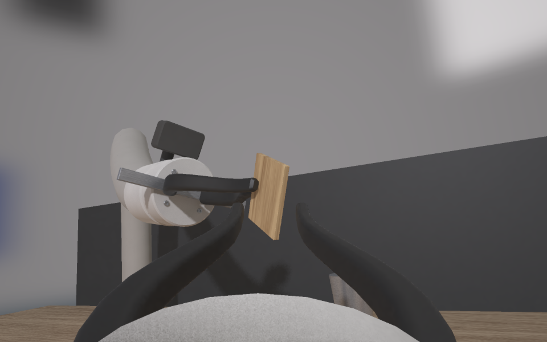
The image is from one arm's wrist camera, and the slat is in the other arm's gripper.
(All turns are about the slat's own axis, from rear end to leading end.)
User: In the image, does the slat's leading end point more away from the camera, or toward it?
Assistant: Toward
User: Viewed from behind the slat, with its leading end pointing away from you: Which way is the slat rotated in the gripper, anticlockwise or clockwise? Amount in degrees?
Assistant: 16 degrees clockwise
